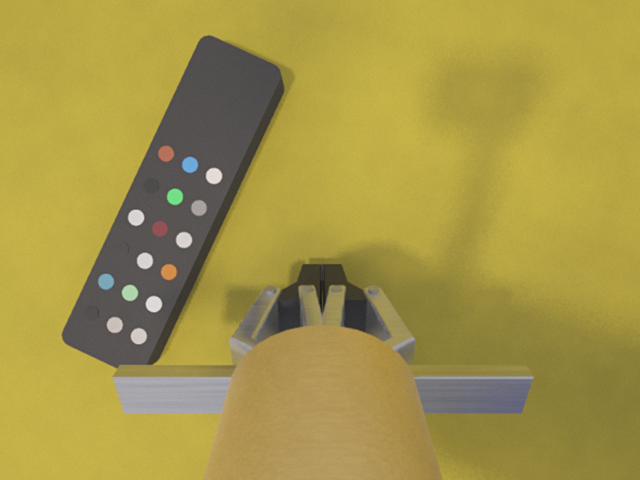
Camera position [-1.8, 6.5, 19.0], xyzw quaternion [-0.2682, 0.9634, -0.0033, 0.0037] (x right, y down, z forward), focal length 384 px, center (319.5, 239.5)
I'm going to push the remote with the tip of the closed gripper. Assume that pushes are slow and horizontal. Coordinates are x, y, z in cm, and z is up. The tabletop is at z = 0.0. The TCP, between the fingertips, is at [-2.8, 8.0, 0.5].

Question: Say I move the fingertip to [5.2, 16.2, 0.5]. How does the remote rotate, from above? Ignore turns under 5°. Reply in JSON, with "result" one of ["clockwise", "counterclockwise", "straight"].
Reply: {"result": "clockwise"}

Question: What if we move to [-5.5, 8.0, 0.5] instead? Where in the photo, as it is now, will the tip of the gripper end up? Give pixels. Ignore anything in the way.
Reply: [371, 310]
